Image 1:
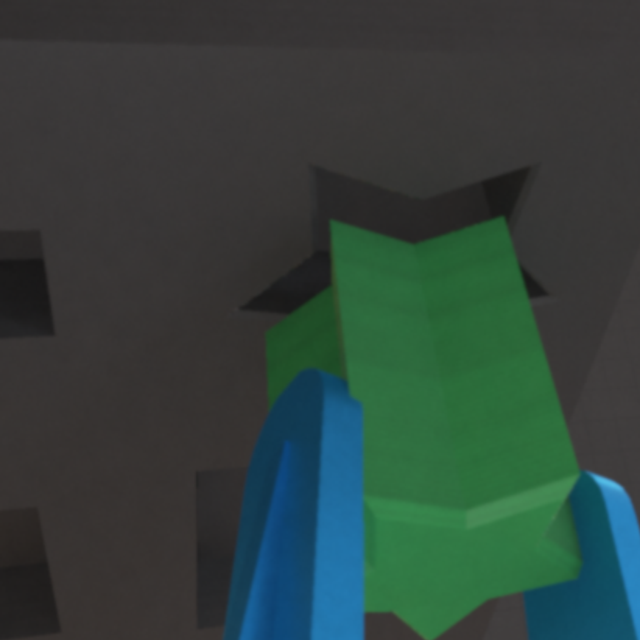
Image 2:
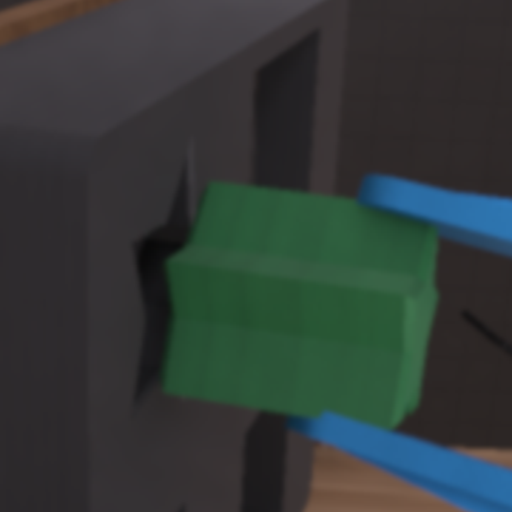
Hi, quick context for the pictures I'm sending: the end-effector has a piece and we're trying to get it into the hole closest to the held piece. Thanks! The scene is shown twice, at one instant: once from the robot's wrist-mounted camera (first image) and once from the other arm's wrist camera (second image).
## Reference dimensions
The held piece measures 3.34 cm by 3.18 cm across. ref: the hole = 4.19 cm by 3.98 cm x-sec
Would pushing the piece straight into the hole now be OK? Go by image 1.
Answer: Yes. It's lined up and straight, so push it straight in.
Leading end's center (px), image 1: [402, 290]
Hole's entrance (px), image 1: [408, 272]
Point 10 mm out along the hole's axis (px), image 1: [420, 335]
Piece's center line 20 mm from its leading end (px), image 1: [426, 428]
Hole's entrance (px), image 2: [174, 290]
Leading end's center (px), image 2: [188, 294]
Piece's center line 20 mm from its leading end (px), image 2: [314, 313]
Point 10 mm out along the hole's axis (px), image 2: [236, 299]
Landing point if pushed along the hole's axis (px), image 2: [176, 292]
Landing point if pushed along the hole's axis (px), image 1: [400, 279]
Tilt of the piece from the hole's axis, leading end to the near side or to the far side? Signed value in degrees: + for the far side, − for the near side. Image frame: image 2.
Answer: 0
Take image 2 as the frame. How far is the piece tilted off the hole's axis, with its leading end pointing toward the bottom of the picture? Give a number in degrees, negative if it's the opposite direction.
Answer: 0
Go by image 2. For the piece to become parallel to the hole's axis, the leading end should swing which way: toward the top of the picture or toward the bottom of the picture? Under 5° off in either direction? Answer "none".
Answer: none
